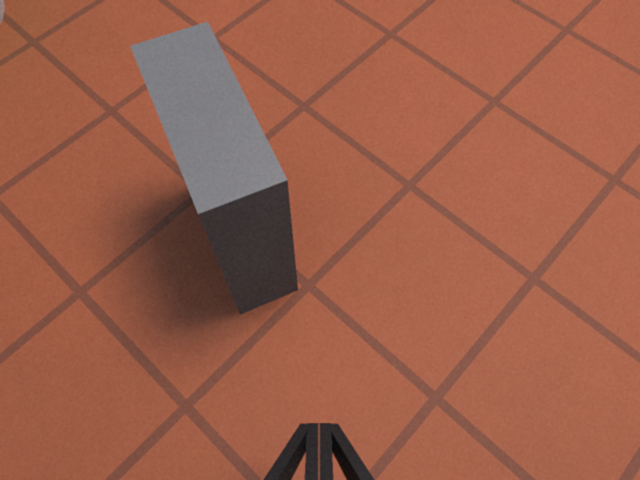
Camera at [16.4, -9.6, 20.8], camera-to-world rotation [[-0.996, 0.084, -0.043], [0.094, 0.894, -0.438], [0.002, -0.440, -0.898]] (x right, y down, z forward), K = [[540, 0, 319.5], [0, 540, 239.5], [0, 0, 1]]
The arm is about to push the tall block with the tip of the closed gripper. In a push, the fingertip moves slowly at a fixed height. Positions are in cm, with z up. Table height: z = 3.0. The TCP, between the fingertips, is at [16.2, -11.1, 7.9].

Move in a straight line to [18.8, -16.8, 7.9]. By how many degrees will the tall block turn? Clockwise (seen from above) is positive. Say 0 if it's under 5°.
12

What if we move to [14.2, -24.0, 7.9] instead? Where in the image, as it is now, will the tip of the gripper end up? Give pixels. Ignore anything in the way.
[343, 18]

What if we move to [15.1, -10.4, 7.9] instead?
[372, 460]

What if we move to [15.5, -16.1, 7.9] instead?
[327, 234]
